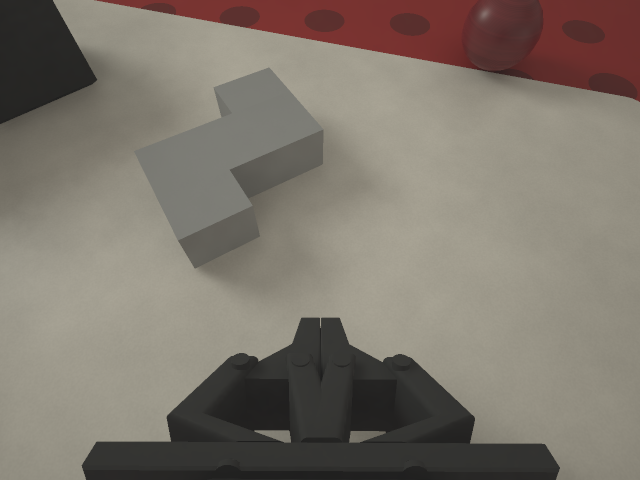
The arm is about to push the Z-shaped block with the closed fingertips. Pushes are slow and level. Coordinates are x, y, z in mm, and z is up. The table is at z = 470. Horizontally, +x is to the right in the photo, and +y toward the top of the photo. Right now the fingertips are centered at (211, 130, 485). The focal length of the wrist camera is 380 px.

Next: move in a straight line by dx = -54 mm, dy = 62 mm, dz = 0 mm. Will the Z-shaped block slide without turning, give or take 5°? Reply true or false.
false
